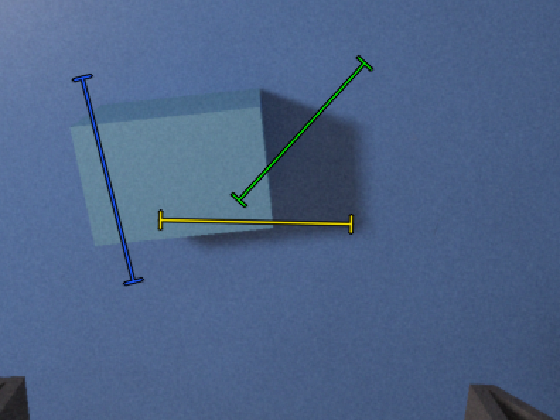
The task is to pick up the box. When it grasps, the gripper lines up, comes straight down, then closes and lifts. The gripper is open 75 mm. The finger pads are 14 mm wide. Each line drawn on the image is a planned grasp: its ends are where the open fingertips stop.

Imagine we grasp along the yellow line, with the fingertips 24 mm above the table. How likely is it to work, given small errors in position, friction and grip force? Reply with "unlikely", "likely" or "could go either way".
unlikely
